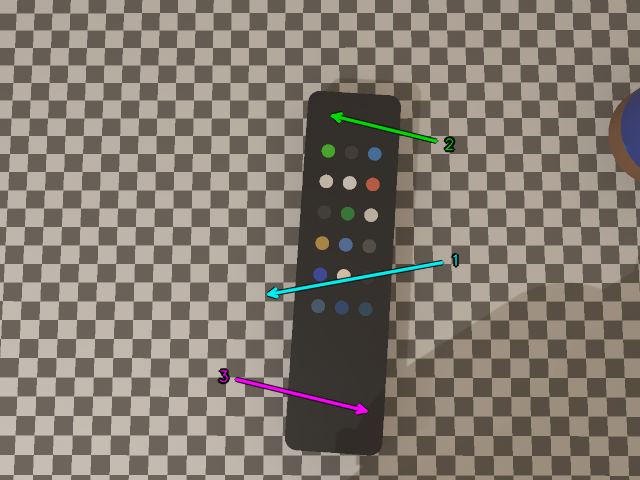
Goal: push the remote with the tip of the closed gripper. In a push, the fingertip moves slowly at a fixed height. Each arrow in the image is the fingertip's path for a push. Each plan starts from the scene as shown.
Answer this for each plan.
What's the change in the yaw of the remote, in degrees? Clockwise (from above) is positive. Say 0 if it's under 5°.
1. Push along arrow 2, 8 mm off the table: -20
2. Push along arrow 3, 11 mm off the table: -23
